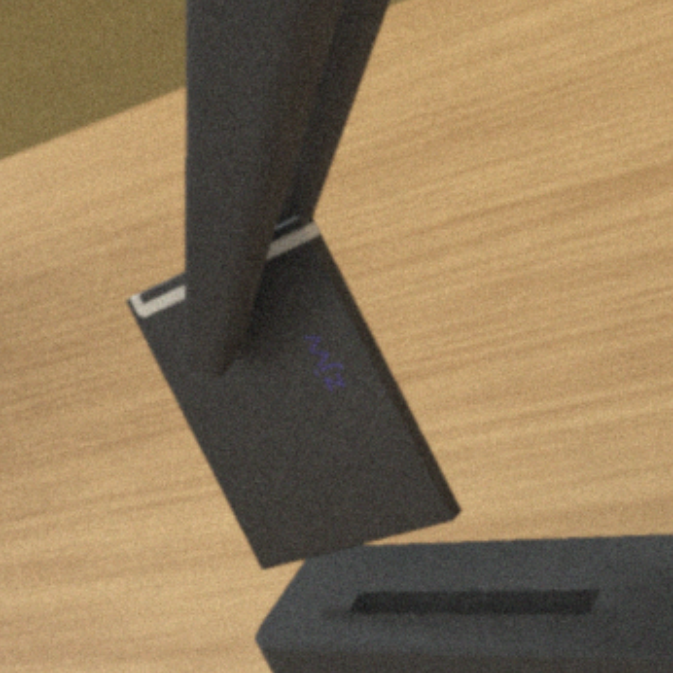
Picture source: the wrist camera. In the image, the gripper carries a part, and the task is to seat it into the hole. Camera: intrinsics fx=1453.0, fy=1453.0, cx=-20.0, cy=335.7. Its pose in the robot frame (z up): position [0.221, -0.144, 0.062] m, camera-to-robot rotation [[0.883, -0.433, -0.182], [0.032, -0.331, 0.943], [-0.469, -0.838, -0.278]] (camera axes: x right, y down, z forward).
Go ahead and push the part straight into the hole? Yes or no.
No. Swing the part's tail end 17° nearer to the camera, pivoting on its bottom. Move the part 6.9 mm to the right and 5.9 mm nearer to the camera. Then slide it straight in.
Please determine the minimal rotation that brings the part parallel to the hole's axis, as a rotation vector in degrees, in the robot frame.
[17, 1, 0]
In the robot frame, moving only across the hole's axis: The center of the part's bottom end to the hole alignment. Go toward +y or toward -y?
-y
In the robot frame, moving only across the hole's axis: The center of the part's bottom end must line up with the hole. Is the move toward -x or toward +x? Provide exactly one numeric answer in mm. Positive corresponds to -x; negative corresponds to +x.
-6.9
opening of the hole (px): [466, 602]
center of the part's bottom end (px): [357, 543]
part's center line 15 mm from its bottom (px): [289, 409]
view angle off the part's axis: 77°
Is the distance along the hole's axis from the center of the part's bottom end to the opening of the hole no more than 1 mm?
no
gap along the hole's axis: 7.1 mm
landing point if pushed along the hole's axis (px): [385, 599]
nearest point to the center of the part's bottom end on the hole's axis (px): [437, 543]
